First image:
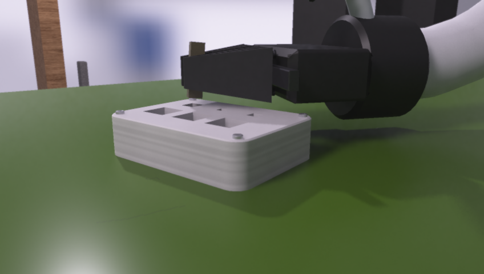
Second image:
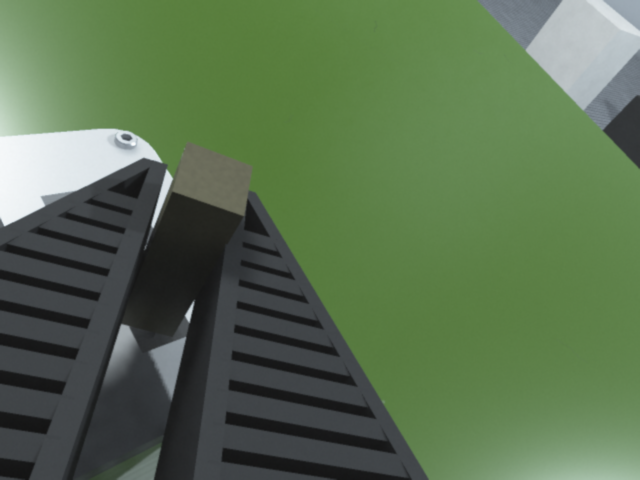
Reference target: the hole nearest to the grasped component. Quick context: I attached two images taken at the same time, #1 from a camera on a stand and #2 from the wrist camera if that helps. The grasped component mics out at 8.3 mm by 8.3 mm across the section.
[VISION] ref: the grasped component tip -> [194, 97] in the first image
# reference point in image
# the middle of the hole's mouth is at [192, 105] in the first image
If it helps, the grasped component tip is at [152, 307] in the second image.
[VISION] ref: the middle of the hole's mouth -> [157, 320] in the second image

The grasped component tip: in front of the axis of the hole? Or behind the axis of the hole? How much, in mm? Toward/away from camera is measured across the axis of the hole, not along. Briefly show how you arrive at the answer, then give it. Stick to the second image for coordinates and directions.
The second image: tip at [152, 307], hole at [157, 320]
The first image: tip at [194, 97], hole at [192, 105]
Let g be the gap along the axis, d the offset away from the second image's camera, and s the offset to the right in the second image
s ≈ -1.3 mm
In the second image it looks 1.7 mm out along the axis: 0.55 g + 0.84 d + 0.01 s = 1.7
In the first image it looks 4.4 mm out along the axis: 0.98 g - 0.02 d + 0.18 s = 4.4
Solving: g = 4.7 mm, d = -1.0 mm
So: 1.0 mm in front
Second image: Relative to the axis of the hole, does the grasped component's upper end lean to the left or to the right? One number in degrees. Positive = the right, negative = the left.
4
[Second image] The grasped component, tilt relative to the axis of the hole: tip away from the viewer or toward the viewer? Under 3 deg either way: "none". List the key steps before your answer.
If it were straight, the grasped component would be seen about 34° from end-on
It's seen about 30° from end-on
Its upper end leans 34 - 30 = 4° toward the viewer, so its tip points away from the viewer
So: Away
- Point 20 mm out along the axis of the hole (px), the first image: [191, 71]
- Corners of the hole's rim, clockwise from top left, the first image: [181, 105], [192, 103], [203, 104], [192, 107]
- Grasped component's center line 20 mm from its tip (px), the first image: [196, 63]
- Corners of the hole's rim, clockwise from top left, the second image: [118, 306], [170, 290], [195, 333], [142, 353]
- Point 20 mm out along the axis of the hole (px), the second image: [183, 245]
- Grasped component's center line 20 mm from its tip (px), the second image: [186, 237]
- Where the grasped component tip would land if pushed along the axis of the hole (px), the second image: [147, 323]
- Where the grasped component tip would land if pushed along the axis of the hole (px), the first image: [194, 105]
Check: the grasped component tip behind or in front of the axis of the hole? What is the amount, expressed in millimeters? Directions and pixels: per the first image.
1.2 mm in front
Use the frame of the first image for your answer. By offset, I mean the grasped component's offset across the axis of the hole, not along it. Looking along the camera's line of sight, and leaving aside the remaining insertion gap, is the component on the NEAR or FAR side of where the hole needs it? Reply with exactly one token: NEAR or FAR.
NEAR
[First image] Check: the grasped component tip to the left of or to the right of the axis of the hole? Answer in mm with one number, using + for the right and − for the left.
1.2
